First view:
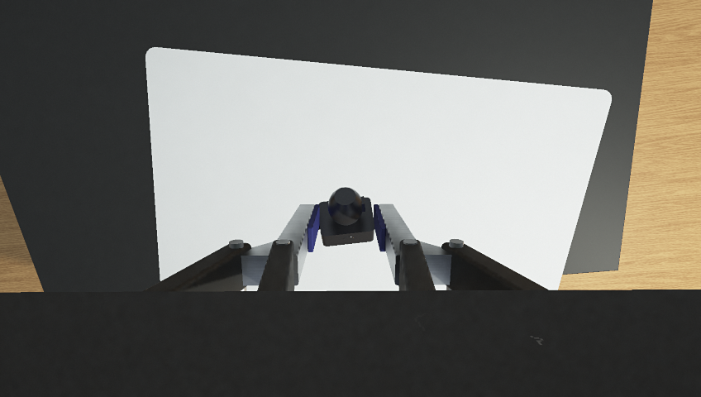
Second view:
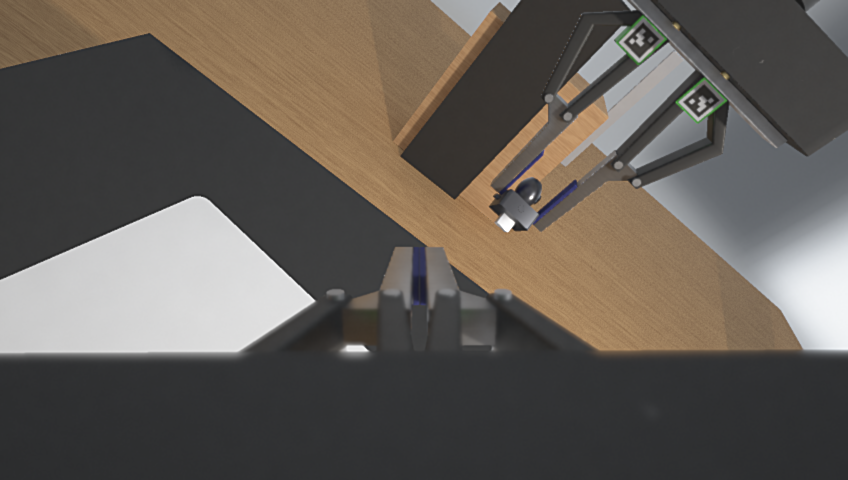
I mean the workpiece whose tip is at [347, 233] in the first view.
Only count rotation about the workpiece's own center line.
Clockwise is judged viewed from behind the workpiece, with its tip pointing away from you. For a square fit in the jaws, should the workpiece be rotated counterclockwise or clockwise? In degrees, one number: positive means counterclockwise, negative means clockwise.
-6

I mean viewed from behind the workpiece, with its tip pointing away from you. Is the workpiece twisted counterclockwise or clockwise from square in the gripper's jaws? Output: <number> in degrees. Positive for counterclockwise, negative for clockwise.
6

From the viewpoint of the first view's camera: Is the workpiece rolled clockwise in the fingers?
No

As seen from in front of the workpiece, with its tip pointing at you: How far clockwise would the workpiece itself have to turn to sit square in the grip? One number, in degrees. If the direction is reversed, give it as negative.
-6
